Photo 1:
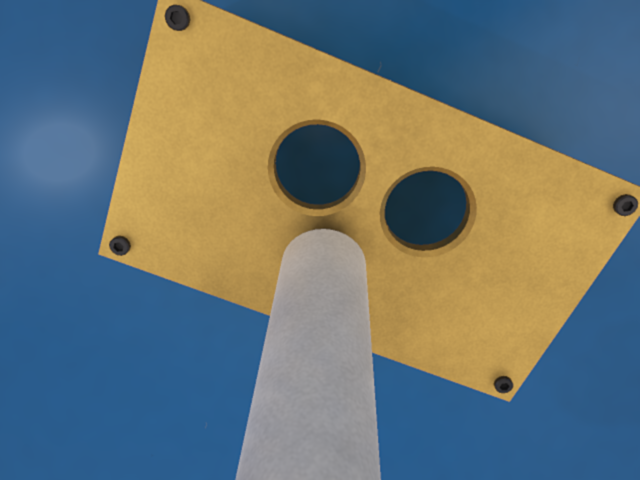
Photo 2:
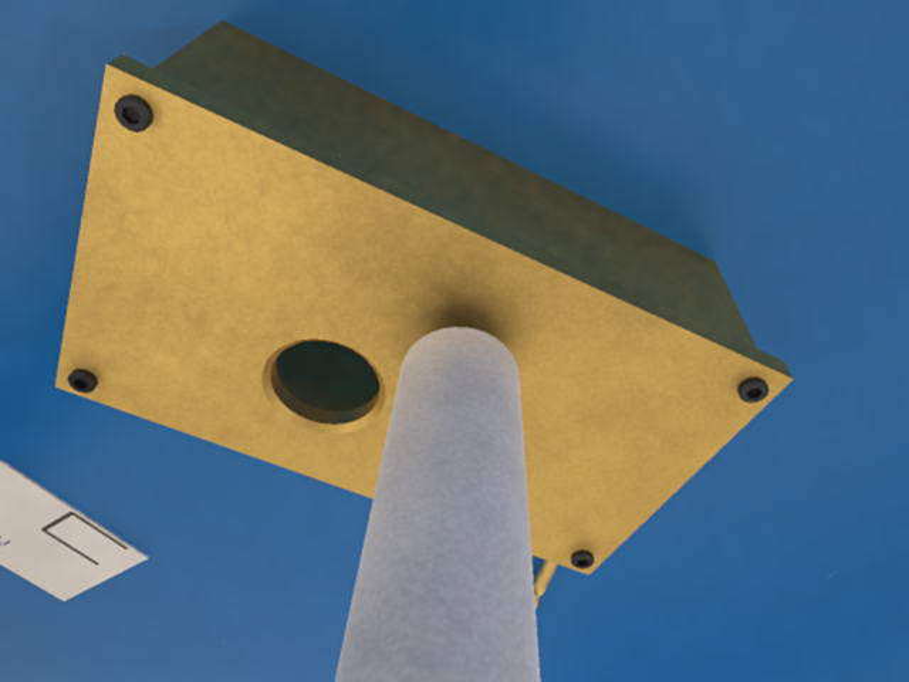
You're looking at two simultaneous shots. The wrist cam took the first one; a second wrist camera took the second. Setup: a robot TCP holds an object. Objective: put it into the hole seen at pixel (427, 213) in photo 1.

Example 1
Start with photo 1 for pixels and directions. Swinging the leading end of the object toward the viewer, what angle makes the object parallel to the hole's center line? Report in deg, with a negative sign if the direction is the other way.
-7
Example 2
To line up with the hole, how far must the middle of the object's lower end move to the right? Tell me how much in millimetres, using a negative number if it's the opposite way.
30
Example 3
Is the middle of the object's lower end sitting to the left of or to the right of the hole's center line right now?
left
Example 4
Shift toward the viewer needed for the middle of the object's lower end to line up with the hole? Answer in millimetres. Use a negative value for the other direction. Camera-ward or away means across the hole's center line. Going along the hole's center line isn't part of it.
6
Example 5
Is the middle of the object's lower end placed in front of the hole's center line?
no
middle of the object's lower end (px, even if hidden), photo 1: [323, 262]
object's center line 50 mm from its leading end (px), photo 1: [313, 409]
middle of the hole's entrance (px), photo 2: [323, 388]
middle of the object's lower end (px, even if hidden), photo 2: [459, 373]
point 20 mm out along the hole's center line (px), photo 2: [301, 459]
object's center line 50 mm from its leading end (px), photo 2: [445, 582]
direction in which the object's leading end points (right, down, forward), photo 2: [0.04, -0.49, 0.87]
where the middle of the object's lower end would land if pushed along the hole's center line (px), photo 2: [461, 355]
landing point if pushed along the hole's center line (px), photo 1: [324, 253]
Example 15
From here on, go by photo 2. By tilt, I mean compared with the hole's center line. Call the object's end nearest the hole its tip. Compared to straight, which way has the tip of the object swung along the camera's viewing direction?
Away from the camera
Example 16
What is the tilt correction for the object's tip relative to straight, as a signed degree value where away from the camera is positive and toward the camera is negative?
-7°
